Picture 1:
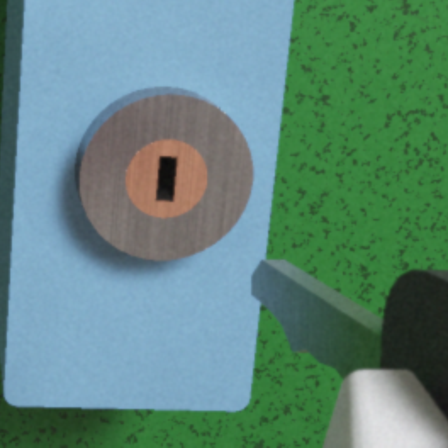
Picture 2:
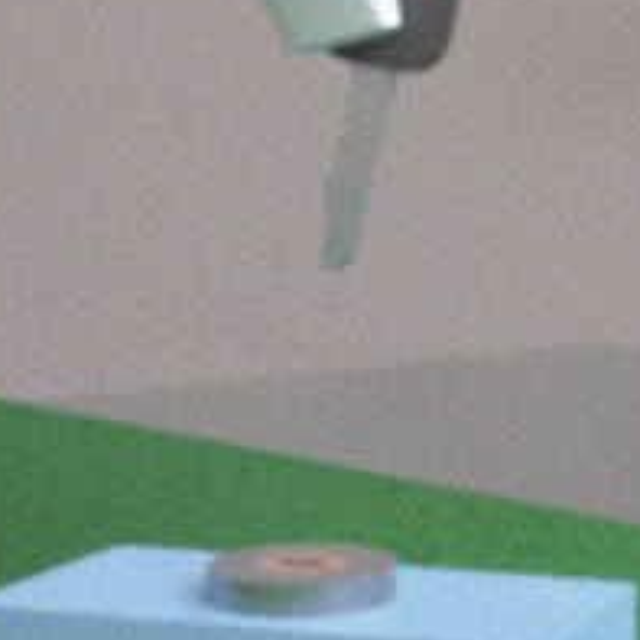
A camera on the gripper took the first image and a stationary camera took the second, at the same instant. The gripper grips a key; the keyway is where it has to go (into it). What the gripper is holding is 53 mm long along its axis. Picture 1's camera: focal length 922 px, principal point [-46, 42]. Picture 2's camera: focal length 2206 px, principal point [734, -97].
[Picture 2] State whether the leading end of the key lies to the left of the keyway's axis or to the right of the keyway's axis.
right
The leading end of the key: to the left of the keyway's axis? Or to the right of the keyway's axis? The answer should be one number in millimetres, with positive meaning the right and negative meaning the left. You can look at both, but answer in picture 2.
2.6
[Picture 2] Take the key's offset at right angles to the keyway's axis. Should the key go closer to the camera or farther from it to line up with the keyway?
Farther
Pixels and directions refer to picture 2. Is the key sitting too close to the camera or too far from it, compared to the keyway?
Too close
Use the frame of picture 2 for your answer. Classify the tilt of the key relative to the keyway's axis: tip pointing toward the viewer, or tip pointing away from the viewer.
away
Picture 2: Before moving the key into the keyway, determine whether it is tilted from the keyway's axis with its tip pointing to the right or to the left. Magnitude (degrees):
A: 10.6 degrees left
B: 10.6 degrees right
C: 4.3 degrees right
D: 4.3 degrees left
A
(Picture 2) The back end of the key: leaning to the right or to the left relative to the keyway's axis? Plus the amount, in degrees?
10.6 degrees right
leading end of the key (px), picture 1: [262, 285]
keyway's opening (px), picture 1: [166, 178]
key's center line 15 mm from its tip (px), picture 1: [317, 324]
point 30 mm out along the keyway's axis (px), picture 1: [222, 258]
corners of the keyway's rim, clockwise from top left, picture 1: [159, 156], [177, 156], [173, 201], [155, 201]
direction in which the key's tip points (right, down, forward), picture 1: [-0.02, 0.01, 1.00]
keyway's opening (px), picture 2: [301, 563]
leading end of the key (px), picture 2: [328, 269]
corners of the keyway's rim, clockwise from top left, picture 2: [273, 563], [282, 559], [329, 562], [320, 566]
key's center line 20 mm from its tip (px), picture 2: [356, 140]
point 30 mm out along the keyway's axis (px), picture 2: [307, 360]
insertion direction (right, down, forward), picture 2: [-0.01, 1.00, -0.09]
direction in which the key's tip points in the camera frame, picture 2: [-0.21, 0.98, -0.04]
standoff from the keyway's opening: 43.7 mm
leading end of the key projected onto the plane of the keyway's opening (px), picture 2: [319, 564]
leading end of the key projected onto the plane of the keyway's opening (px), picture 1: [168, 161]
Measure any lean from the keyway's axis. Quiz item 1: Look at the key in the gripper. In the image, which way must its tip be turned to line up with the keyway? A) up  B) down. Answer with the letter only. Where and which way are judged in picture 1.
A
